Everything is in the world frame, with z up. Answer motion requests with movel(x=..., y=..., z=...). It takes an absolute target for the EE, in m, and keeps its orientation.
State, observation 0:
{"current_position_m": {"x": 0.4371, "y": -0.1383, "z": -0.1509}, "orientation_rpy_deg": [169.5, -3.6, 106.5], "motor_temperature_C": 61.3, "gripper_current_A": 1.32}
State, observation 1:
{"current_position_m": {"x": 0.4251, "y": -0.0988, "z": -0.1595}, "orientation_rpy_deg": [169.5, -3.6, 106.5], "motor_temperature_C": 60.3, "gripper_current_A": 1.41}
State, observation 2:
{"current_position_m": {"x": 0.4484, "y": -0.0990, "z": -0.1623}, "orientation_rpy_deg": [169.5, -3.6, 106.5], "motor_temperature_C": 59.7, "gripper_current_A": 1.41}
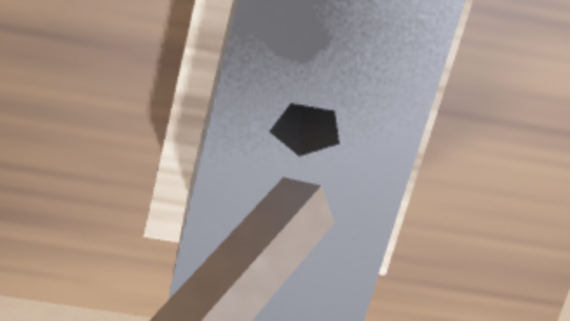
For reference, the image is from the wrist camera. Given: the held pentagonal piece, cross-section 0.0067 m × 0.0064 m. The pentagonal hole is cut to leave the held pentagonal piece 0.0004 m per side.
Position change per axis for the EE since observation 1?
{"x": 0.0233, "y": -0.0002, "z": -0.0028}

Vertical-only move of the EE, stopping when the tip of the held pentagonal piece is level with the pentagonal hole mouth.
movel(x=0.4484, y=-0.0990, z=-0.1768)

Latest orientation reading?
[169.5, -3.6, 106.5]
